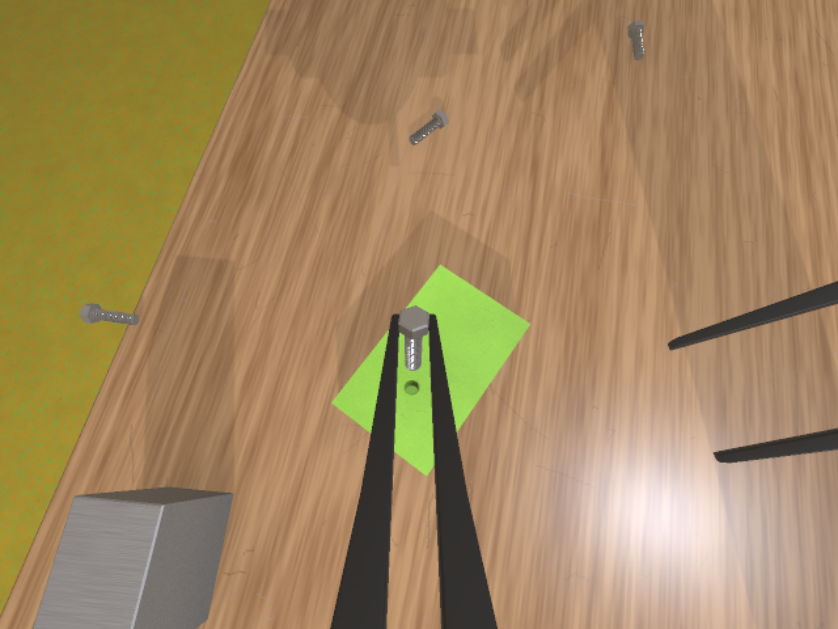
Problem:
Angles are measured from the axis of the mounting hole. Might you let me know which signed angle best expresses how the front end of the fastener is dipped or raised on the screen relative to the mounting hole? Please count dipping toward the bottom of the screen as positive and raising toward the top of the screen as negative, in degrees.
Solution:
+20°
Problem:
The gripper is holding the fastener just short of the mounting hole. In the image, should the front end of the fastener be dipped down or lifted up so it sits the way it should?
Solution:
up
